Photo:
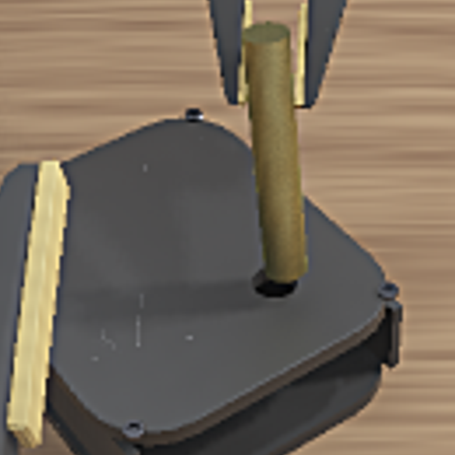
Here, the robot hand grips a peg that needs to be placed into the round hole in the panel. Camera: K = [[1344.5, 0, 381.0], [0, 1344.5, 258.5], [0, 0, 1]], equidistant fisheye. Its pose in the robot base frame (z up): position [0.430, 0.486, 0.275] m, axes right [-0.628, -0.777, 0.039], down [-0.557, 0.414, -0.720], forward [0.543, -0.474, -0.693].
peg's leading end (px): (286, 268)
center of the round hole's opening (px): (274, 281)
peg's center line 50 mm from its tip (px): (270, 94)
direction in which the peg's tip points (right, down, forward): [0.03, 0.80, 0.60]
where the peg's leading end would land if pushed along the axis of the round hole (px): (286, 287)
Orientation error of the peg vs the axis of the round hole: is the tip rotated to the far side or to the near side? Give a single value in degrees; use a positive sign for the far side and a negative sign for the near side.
-7
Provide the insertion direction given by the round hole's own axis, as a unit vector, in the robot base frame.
[0.00, 0.00, -1.00]
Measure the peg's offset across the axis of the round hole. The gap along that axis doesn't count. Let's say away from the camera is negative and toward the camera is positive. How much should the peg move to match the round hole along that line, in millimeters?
-2.2 mm
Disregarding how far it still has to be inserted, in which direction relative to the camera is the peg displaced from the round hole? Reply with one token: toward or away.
toward
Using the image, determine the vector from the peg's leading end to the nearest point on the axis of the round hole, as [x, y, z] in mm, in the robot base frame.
[3.5, 1.1, 0.0]
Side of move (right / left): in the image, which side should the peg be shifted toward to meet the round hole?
Left
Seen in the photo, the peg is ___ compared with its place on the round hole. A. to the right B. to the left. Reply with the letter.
A
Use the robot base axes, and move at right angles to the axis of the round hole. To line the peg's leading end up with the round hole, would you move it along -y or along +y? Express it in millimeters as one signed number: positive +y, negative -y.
1.1
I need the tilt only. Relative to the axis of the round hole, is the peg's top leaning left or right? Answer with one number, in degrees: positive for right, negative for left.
-3
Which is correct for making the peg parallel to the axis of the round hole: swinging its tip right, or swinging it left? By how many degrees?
left, 3°
